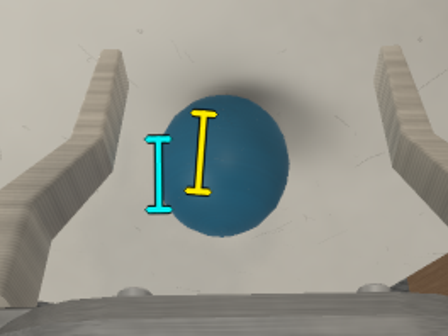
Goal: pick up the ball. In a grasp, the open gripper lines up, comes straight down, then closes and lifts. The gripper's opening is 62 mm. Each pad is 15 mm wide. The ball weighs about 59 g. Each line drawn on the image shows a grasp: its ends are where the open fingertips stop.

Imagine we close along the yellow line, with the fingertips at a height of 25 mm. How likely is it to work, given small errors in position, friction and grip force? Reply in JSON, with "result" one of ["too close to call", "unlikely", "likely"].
{"result": "likely"}
